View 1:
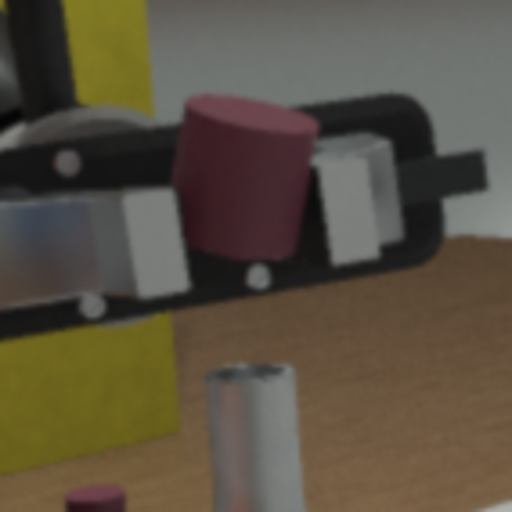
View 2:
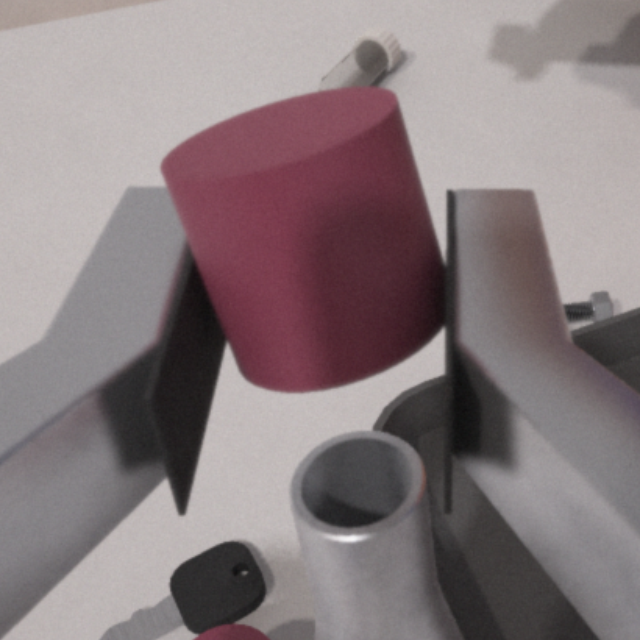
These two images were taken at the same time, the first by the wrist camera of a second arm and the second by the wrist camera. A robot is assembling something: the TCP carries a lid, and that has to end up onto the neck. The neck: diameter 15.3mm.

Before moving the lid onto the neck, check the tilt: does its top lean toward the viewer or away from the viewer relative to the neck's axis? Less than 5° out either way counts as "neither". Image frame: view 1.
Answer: Toward

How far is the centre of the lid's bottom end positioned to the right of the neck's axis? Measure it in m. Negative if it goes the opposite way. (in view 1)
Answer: -0.0016

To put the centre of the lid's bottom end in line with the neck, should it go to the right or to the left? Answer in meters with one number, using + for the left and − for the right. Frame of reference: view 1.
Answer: -0.0016

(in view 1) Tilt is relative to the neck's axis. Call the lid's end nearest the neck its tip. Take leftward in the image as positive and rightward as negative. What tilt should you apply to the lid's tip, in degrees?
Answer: -14°

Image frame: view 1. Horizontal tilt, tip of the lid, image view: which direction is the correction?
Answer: Right

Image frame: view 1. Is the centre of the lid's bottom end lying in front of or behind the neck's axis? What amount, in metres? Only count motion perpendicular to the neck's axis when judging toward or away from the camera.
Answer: 0.0004 m in front
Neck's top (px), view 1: [249, 372]
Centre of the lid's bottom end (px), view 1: [229, 238]
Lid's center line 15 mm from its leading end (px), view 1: [245, 150]
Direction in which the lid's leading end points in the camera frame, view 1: [-0.20, 0.91, 0.38]
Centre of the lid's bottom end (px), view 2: [347, 328]
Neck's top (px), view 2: [357, 480]
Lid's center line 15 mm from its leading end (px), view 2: [300, 191]
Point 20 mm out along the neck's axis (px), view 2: [334, 350]
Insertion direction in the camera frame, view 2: [0.04, 0.81, 0.58]
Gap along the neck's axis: 0.0228 m
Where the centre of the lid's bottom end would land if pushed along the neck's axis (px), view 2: [371, 480]
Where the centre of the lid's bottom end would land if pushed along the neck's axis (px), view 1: [239, 373]
